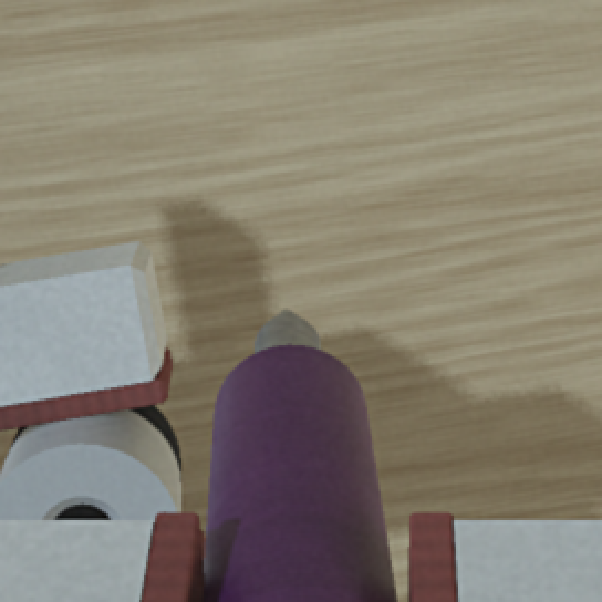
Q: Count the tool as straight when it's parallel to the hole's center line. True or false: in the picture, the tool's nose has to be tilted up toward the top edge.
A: False
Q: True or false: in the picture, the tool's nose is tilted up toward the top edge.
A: True
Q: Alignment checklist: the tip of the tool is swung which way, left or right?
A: right
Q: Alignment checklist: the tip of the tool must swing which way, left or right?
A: left
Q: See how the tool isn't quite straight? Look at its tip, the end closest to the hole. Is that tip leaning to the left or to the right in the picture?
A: Right
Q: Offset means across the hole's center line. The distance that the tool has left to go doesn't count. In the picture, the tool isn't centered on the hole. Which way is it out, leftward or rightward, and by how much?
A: Rightward, 18 mm
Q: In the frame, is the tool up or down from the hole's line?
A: It's up from the line in the frame.
